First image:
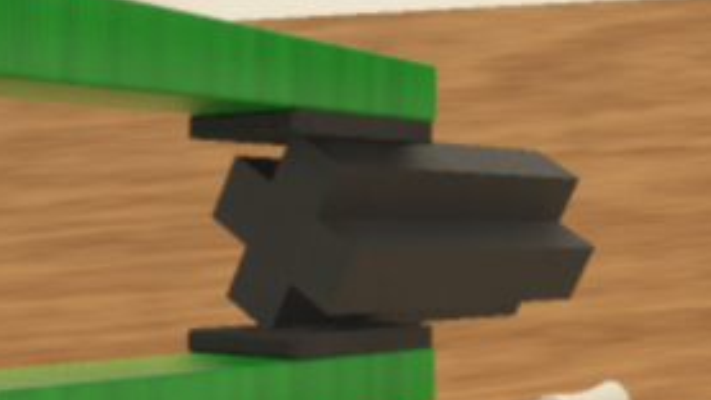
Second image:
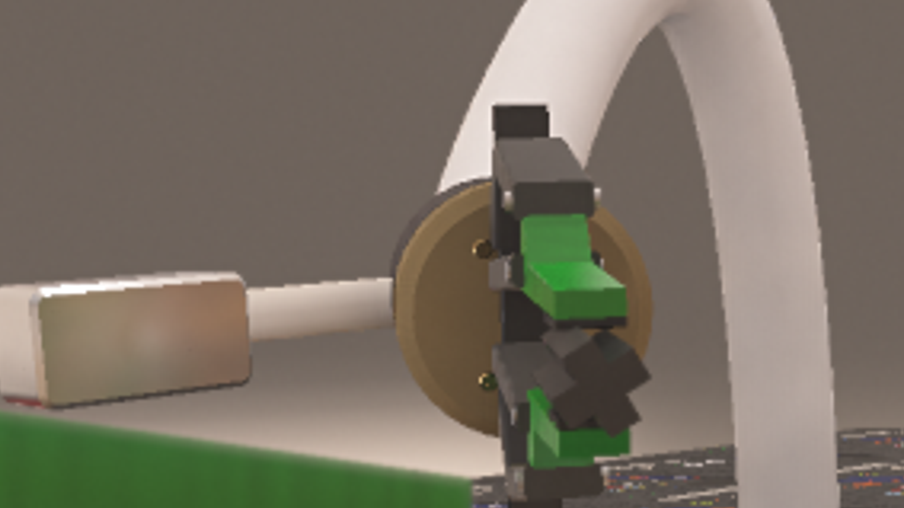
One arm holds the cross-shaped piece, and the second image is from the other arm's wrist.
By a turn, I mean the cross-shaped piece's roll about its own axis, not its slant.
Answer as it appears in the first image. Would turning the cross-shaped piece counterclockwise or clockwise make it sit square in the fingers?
counterclockwise
